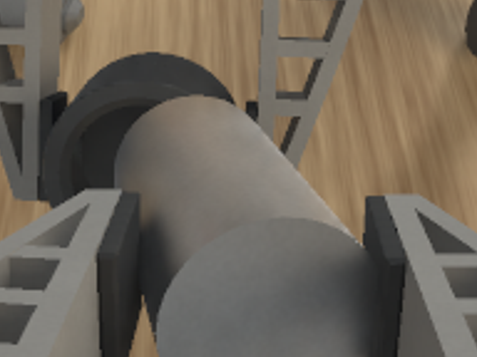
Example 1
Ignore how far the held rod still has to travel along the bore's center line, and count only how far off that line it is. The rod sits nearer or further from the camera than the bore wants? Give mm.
Nearer, 8 mm.
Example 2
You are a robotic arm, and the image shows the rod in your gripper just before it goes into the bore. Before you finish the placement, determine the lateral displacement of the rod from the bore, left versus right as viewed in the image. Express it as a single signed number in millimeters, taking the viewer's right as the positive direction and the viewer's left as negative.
+8 mm
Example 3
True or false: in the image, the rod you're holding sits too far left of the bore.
False
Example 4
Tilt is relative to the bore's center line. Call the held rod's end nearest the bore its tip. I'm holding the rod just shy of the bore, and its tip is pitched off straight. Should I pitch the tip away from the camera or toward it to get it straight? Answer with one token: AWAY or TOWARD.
TOWARD
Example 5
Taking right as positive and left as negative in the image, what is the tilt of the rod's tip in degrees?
-13°
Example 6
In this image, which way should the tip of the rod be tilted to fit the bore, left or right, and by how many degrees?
Right, 13 degrees
